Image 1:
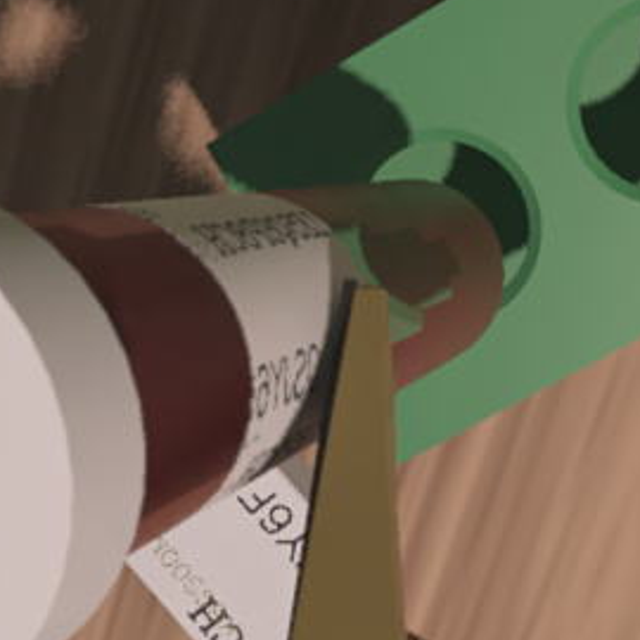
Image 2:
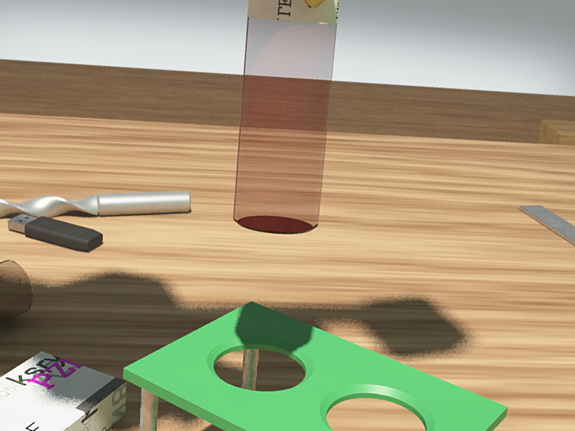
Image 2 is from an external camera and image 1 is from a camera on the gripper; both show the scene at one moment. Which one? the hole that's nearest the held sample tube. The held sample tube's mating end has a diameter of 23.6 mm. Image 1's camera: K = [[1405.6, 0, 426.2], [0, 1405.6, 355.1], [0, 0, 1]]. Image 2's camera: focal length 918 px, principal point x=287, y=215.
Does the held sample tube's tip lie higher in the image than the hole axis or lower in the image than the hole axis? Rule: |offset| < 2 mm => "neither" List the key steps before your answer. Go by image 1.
Tip at x=414, y=272, hole at x=441, y=229
Gap along the axis ≈ 44.9 mm
Pushed straight in, it lands at x=452, y=230
Its miss has a component of 1.1 px toward the bottom of the picture
Scale that way ≈ 6.35 px/mm
Offset = 1.1 / 6.35 = 0.2 mm
So: neither
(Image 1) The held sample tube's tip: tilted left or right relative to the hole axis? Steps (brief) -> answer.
Tip at x=414, y=272
50 mm back along its center line: x=269, y=320
If it were straight, that would be at x=340, y=353
The difference has a component of 72.4 px left
At about 10.71 px/mm, that's 72.4 / 10.71 = 6.8 mm
Its back end leans asin(6.8 / 50) = 8° that way, so its tip points right
So: right
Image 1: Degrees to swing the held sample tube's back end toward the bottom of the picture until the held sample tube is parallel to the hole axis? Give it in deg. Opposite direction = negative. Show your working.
Tip at x=414, y=272
50 mm back along its center line: x=269, y=320
If it were straight, that would be at x=340, y=353
The difference has a component of 29.8 px toward the top of the picture
At about 10.71 px/mm, that's 29.8 / 10.71 = 2.8 mm
Its back end leans asin(2.8 / 50) = 3° that way, so its tip points toward the bottom of the picture
So: 3
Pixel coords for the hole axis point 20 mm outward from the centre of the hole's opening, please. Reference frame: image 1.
x=425, y=245
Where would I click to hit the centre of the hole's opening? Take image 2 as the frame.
x=260, y=362
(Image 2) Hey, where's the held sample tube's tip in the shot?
x=275, y=224
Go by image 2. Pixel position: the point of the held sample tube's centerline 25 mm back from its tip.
x=282, y=135
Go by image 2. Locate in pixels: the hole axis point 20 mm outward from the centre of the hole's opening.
x=265, y=302
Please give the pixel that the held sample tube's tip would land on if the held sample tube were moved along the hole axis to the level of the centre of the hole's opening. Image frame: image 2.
x=262, y=365
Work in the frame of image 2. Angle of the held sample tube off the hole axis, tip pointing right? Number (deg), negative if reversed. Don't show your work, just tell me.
1
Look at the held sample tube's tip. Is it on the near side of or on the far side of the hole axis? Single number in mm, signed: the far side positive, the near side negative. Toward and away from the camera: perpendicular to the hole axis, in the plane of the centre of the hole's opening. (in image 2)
-1.7
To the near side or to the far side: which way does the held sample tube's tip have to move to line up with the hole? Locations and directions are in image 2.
far side
